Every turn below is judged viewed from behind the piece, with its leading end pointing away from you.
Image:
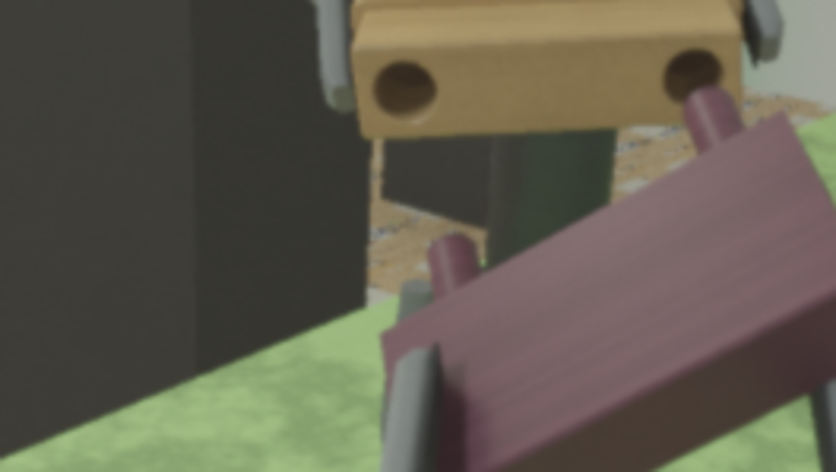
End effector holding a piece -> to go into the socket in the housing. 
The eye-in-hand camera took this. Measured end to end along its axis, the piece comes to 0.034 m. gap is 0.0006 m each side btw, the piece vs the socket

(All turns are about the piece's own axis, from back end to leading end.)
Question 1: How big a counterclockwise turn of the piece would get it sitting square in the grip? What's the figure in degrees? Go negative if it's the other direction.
-27
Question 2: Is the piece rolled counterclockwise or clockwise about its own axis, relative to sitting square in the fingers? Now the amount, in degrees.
Counterclockwise, 27°
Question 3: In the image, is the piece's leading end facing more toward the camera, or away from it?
Away
